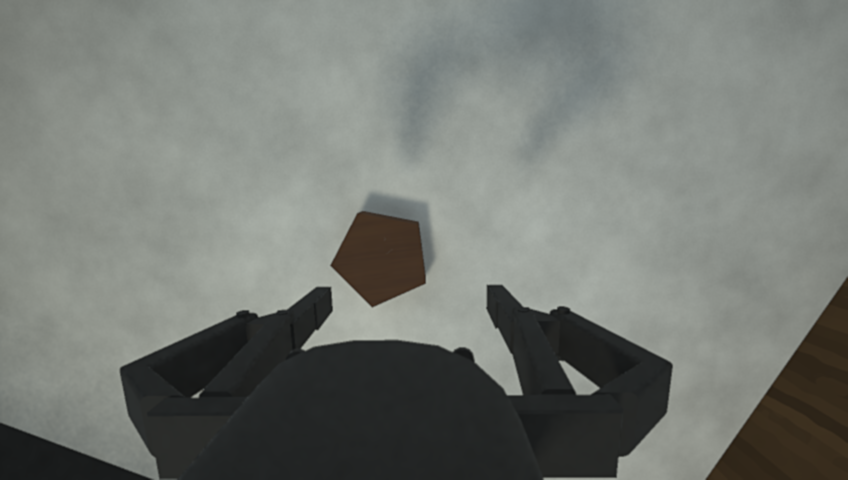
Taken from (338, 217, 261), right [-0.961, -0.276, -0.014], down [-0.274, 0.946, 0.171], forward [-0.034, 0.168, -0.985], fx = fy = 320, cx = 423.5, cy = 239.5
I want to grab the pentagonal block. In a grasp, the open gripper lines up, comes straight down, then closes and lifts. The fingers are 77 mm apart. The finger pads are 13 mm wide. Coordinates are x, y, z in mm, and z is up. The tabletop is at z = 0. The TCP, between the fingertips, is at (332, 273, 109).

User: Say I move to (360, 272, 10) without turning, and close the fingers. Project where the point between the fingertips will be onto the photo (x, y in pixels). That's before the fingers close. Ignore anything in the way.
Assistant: (382, 243)

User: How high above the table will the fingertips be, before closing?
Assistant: 10 mm

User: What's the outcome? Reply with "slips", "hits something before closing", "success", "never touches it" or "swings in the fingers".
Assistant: success
